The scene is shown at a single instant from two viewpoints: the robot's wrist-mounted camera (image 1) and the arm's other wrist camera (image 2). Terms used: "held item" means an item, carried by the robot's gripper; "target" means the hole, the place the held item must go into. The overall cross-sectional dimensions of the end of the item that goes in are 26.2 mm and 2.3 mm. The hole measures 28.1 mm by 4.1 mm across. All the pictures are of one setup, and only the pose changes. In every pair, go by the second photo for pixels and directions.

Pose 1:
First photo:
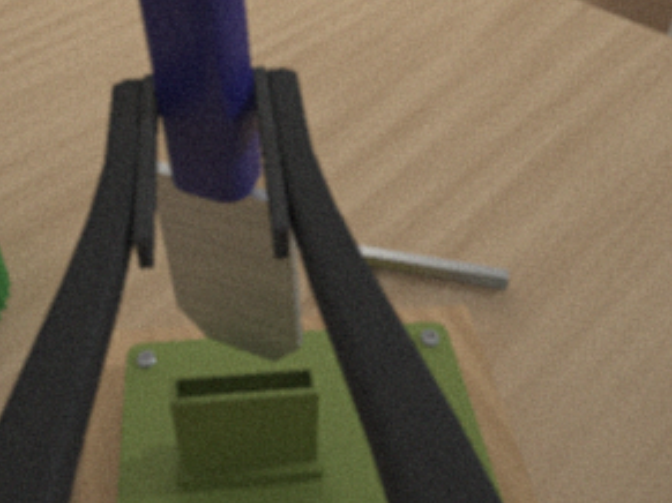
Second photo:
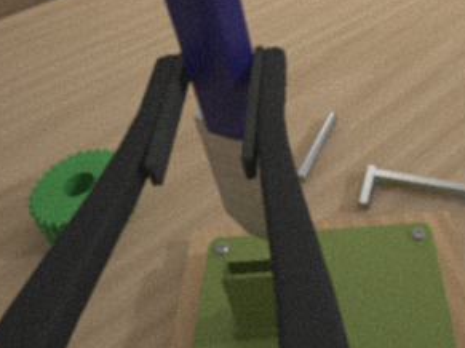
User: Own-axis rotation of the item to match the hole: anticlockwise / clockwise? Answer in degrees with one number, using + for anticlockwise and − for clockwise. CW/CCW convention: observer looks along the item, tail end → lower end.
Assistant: 28
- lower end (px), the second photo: (270, 240)

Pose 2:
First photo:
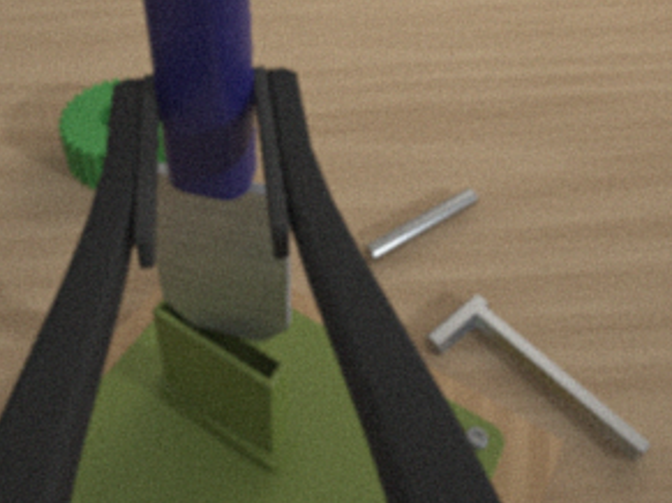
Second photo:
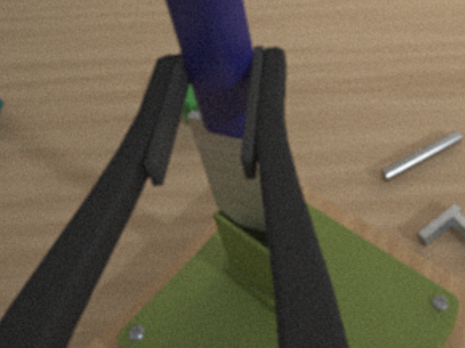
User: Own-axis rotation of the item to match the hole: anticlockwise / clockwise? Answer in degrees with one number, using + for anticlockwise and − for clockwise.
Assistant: -18
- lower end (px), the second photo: (262, 229)

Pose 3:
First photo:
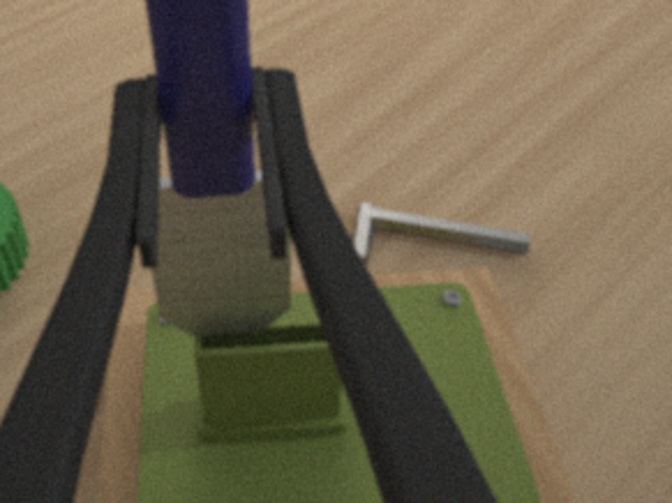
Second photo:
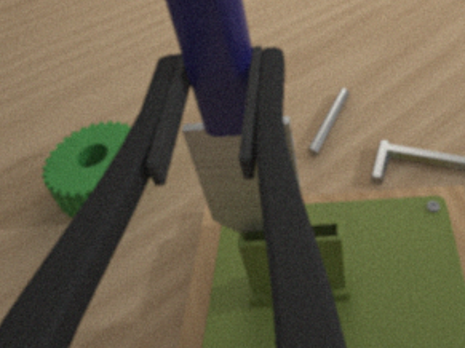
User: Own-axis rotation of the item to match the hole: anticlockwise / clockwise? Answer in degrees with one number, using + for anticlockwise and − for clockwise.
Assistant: -1
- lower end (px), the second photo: (262, 228)

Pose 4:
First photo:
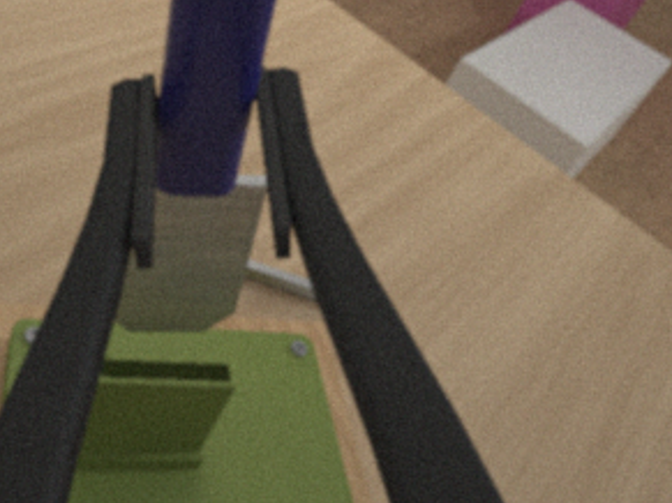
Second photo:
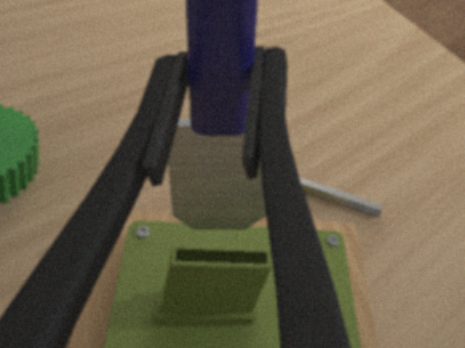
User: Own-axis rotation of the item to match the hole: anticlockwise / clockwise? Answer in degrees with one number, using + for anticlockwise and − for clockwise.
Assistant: 3
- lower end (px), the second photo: (219, 228)

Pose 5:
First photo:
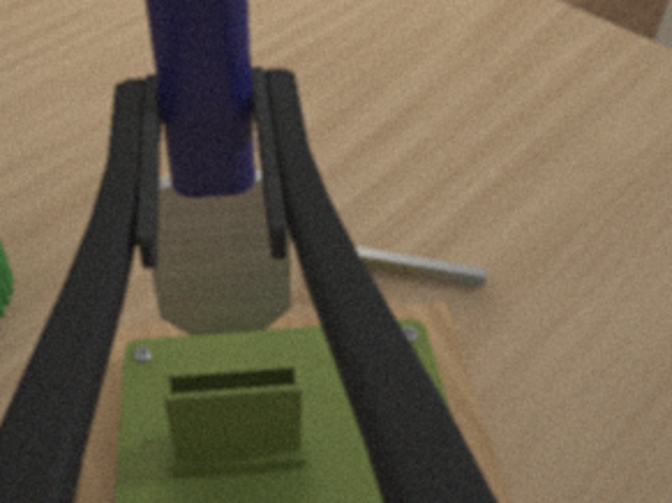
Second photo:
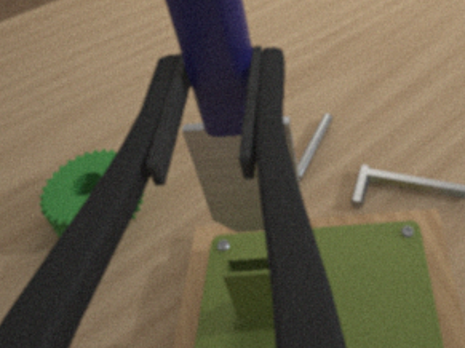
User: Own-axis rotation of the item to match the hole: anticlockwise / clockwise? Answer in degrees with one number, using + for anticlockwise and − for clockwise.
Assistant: 0
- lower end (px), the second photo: (262, 228)

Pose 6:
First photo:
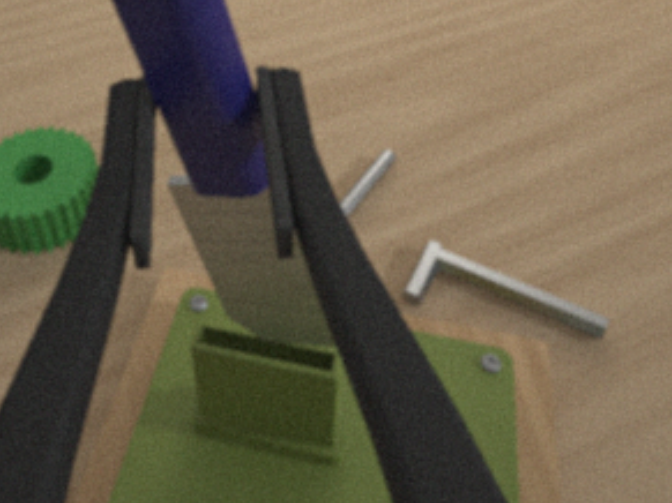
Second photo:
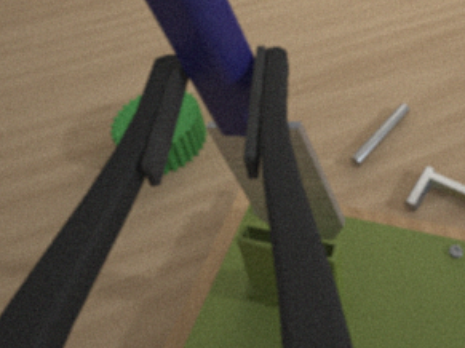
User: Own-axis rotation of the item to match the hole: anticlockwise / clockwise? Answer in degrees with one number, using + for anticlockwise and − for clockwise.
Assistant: 1
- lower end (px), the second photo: (310, 236)
